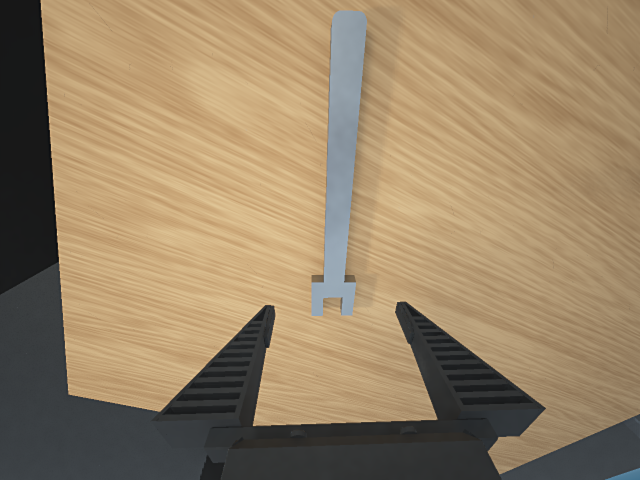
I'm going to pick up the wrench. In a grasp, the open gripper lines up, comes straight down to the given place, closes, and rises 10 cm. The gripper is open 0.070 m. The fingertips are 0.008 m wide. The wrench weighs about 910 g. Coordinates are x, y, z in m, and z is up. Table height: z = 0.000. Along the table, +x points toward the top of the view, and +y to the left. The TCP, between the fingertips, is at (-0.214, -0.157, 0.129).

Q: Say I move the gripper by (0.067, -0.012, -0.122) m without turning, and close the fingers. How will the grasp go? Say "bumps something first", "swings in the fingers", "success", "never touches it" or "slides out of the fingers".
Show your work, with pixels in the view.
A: Open fingertips: (301, 154) and (378, 153)
Their height above the table: 0.007 m
Way in: clear.
The fingers overlap it by 0.008 m from their tips.
Width at the pads: 0.024 m
Once gripped, the pads press on it head-on.
Weight: about 910 g
Center of mass: (336, 221), 0.067 m horizontally from the middle of where it's gripped
That's more twist than the pads can resist.
Answer: swings in the fingers

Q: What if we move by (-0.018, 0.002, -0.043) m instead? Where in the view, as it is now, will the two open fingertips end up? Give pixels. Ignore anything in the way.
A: (283, 285) and (371, 283)

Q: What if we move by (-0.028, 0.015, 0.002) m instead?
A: (254, 344) and (365, 341)

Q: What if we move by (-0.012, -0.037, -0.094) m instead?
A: (329, 245) and (400, 244)

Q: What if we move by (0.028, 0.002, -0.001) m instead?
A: (266, 270) and (400, 267)

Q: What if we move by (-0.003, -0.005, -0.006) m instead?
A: (285, 305) and (400, 302)

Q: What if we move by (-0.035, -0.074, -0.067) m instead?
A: (370, 281) and (445, 279)

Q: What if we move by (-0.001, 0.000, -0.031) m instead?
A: (281, 277) and (381, 275)

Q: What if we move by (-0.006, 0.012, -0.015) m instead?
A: (260, 300) and (368, 297)
